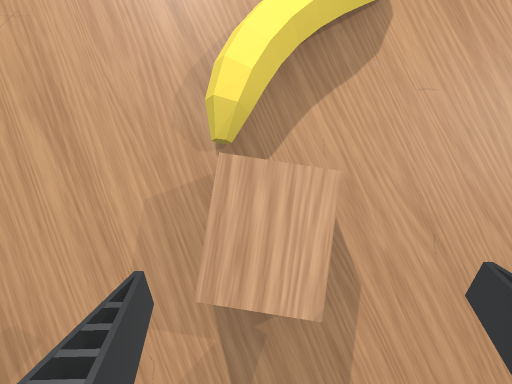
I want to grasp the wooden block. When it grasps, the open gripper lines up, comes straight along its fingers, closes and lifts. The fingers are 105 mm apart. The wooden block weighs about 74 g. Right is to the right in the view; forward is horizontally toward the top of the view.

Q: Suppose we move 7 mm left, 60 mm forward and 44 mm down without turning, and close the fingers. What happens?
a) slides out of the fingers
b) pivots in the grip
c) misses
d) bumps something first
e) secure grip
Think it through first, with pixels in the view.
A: Open fingertips: (170, 142) and (386, 137)
Their height above the table: 21 mm
Way in: clear.
The fingers overlap it by 28 mm from their tips.
Width at the pads: 55 mm
Once gripped, the pads press on it about 10° from head-on.
Weight: about 74 g
Center of mass: (267, 233)
The pads can hold that.
Answer: e

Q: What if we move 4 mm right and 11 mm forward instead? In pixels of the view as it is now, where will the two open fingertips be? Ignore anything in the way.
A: (162, 252) and (483, 244)
